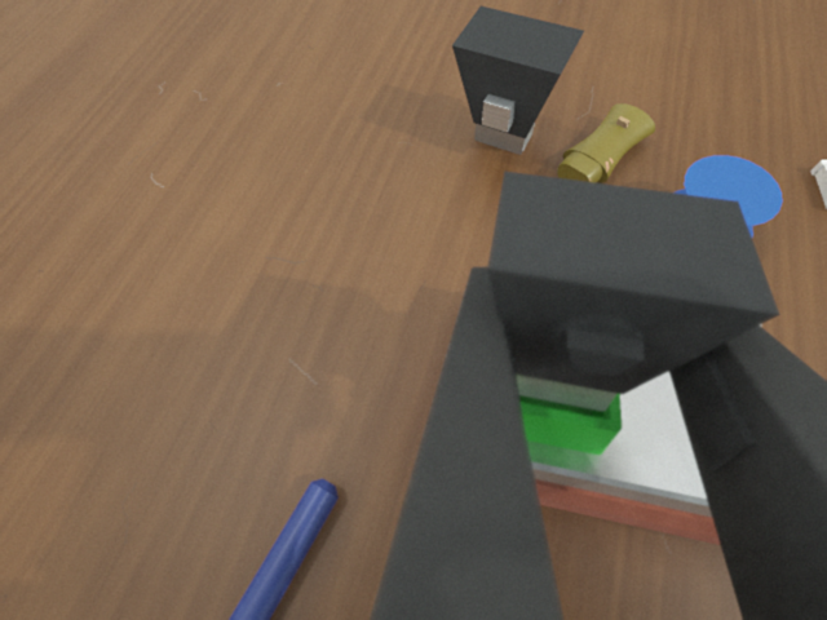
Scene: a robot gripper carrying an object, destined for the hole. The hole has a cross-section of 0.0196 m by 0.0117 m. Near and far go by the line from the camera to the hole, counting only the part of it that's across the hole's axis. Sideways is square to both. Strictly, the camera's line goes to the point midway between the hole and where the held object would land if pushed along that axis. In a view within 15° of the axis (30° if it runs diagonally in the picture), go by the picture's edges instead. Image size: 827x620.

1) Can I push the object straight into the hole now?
Yes. It's lined up and straight, so guide it straight in.
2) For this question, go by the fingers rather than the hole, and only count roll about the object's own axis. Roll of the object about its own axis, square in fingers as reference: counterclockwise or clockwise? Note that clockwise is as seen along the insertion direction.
clockwise
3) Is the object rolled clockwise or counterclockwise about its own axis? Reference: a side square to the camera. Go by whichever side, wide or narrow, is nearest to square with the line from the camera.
counterclockwise
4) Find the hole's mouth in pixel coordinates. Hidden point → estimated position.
(554, 379)
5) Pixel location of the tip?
(554, 379)
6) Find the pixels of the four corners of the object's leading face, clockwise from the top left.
(512, 350), (599, 366), (601, 410), (508, 392)
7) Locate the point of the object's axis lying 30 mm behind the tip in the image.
(602, 276)
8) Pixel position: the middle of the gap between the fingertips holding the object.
(572, 281)
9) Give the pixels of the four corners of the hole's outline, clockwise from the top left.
(508, 347), (603, 364), (605, 415), (503, 395)
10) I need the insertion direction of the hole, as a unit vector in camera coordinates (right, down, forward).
[0.00, 0.63, 0.77]
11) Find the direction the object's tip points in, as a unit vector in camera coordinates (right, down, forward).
[0.00, 0.64, 0.77]
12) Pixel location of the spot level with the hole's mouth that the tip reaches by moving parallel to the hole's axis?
(554, 379)
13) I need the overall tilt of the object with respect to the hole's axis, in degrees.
0.2°
